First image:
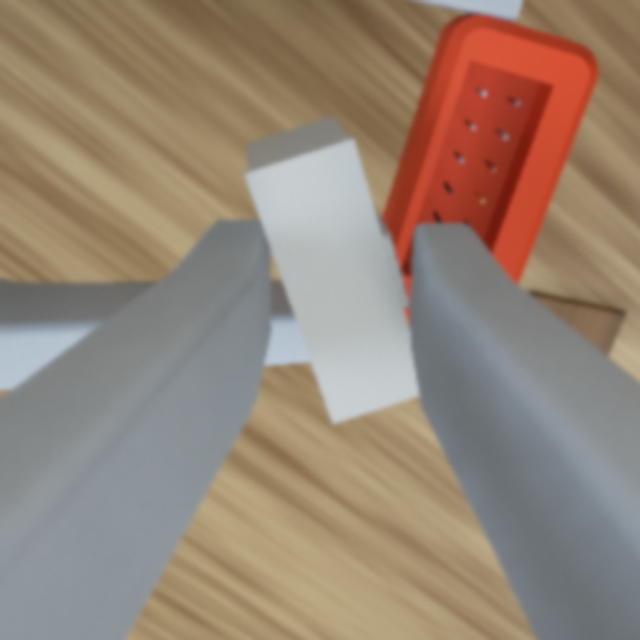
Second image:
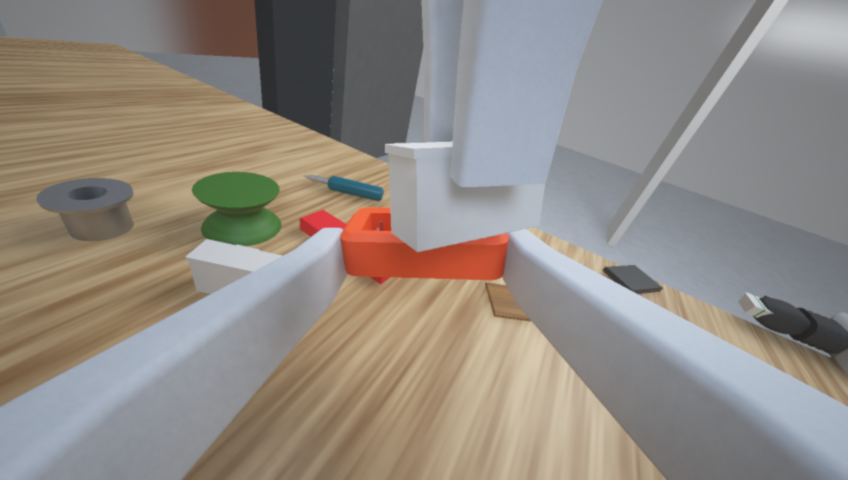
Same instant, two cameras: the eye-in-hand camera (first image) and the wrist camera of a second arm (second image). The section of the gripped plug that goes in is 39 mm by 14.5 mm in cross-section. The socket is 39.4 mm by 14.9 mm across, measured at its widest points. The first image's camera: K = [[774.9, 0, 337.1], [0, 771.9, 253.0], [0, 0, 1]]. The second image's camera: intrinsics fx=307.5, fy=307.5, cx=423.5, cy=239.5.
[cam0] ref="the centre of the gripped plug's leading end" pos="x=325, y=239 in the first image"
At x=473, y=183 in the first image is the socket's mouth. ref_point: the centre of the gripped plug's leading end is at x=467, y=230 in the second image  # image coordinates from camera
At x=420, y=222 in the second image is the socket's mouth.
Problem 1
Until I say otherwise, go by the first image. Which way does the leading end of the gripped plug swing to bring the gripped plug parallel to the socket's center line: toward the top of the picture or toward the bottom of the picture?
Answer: Down
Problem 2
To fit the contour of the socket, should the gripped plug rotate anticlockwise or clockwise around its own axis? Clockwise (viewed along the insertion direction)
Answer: Clockwise
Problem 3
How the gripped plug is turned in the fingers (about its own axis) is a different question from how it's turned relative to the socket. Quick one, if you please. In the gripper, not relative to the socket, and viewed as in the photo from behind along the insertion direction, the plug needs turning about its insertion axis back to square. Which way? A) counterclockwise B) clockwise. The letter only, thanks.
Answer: B
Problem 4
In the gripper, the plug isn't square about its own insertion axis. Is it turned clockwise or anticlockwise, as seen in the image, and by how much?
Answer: anticlockwise, 17.6°
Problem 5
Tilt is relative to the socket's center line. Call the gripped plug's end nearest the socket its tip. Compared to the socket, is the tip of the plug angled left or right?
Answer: Left.
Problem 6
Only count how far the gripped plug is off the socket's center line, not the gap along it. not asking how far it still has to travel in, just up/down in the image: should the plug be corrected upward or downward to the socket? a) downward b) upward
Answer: b
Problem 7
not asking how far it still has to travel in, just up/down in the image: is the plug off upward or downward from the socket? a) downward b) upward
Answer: a
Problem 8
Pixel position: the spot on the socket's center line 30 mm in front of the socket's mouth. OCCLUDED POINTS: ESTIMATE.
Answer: x=509, y=229
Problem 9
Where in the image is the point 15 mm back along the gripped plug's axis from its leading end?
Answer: x=336, y=271
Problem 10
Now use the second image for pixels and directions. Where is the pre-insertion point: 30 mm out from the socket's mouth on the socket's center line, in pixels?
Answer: x=419, y=133
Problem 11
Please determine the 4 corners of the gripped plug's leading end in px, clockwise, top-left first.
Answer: x=391, y=233, x=503, y=214, x=538, y=226, x=417, y=252
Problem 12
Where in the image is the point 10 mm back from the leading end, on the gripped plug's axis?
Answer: x=469, y=193
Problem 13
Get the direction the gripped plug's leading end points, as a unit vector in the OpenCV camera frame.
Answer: [0.00, 0.93, 0.36]
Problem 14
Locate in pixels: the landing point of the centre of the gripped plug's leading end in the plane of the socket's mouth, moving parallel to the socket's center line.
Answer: x=466, y=256
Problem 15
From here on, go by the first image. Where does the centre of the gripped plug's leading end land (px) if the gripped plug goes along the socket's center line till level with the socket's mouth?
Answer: x=326, y=225
